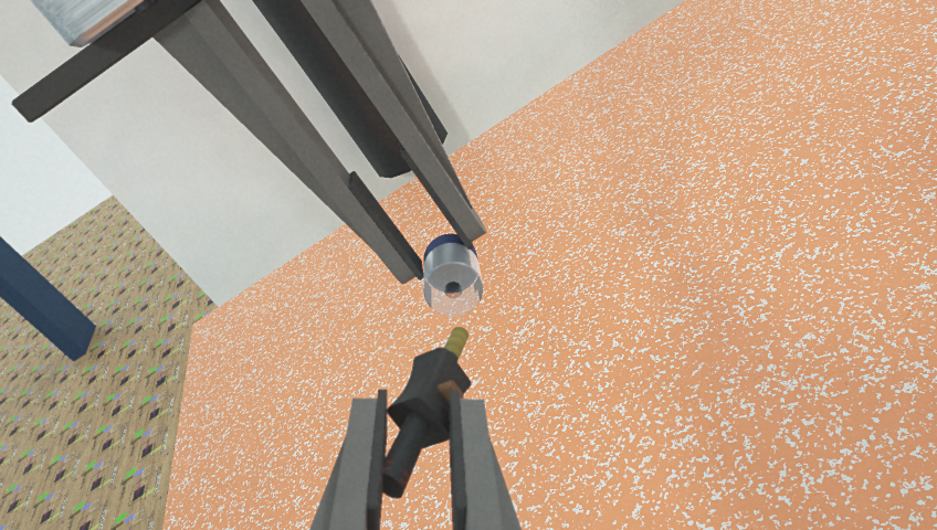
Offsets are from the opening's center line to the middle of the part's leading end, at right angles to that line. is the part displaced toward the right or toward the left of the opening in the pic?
toward the right

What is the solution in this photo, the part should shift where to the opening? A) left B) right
A

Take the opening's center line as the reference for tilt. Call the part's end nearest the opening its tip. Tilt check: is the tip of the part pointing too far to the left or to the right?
right

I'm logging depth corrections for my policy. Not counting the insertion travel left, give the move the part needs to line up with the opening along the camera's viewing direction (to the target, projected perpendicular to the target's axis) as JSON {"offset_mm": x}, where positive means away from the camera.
{"offset_mm": -1}

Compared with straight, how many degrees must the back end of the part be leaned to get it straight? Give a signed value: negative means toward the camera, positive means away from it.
-10°

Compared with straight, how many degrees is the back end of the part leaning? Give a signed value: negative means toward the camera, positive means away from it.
+10°

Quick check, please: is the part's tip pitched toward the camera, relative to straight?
Yes
